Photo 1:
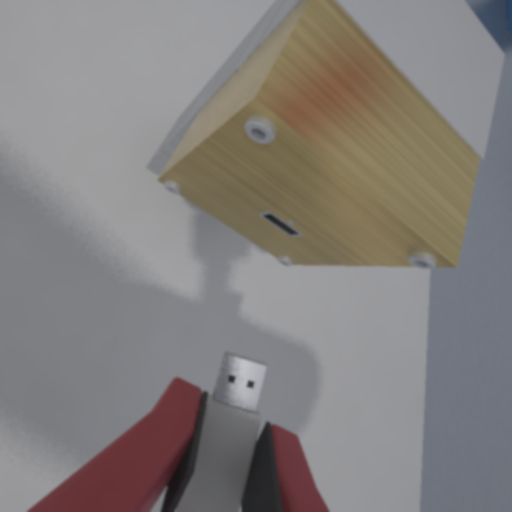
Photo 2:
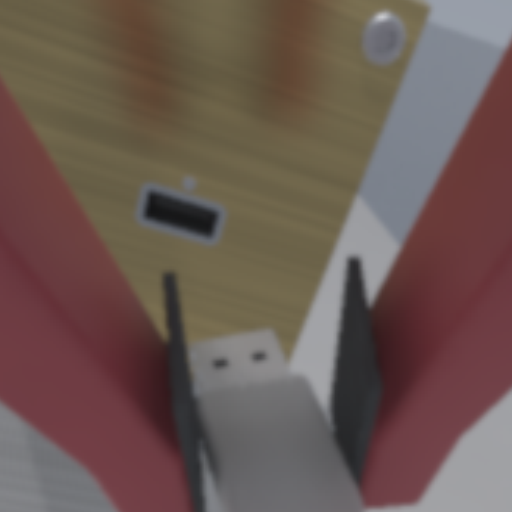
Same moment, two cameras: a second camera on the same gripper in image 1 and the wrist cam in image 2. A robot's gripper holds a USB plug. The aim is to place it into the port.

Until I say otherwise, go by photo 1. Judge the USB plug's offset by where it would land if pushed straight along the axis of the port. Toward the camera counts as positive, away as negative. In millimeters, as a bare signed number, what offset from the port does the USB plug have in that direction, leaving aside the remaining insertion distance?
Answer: -3
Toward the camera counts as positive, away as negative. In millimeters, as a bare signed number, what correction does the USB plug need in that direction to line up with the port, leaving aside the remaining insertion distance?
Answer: 3
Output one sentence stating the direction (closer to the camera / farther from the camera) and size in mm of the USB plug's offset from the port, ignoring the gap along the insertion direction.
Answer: The USB plug is 3 mm farther from the camera.
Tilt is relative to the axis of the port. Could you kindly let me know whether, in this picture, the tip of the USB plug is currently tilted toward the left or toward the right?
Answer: The tip is tilted toward the left.
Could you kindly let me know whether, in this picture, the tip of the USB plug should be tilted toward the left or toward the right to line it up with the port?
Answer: The tip should be tilted toward the right.
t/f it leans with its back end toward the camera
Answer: false
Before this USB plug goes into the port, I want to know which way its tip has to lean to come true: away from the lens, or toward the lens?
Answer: Away from the lens
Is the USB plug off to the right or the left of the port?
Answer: It's off to the right.
